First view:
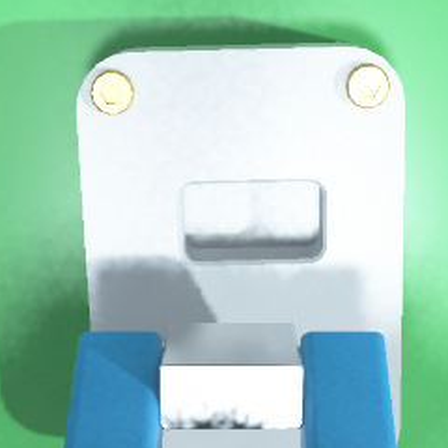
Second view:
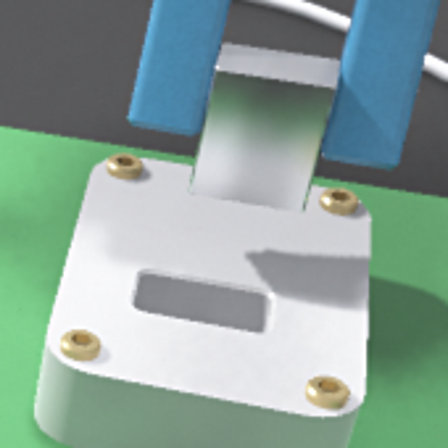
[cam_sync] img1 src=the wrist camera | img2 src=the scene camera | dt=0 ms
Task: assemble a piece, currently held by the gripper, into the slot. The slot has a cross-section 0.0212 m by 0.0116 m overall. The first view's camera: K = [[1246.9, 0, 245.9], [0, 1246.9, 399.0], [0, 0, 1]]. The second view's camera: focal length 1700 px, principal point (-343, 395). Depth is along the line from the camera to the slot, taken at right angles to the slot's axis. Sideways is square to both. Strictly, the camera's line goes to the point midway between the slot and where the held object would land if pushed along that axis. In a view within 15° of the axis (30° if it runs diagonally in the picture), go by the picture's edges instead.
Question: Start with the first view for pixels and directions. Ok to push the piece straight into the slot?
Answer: Not yet. Shift the piece 3.0 mm right and 16.7 mm toward the top of the picture. Then slide it straight in.
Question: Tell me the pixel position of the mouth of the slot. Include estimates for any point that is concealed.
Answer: (252, 222)
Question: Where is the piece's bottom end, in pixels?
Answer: (231, 351)
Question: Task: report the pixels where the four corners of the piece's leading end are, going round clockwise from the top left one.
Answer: (168, 322), (295, 322), (294, 380), (169, 381)
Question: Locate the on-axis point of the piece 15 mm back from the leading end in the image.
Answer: (231, 379)
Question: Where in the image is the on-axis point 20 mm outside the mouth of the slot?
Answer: (253, 249)
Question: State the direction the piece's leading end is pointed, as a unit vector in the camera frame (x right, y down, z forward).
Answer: [-0.01, -0.28, 0.96]
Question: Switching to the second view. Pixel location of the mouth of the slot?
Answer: (203, 300)
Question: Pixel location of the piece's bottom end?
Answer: (247, 190)
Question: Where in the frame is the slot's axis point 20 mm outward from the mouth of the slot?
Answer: (229, 194)
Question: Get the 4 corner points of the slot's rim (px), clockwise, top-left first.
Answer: (140, 268), (273, 292), (269, 333), (132, 308)
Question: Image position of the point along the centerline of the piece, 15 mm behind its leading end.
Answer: (267, 110)
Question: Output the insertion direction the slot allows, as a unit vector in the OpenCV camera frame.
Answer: [0.01, 0.78, 0.63]
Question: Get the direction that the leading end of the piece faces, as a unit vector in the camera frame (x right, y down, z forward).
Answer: [0.02, 0.76, 0.65]
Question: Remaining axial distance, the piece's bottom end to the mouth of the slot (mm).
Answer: 11.5 mm
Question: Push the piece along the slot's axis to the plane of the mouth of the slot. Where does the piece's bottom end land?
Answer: (233, 248)
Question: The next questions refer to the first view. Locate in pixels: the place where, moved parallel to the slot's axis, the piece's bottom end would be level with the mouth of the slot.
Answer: (232, 331)
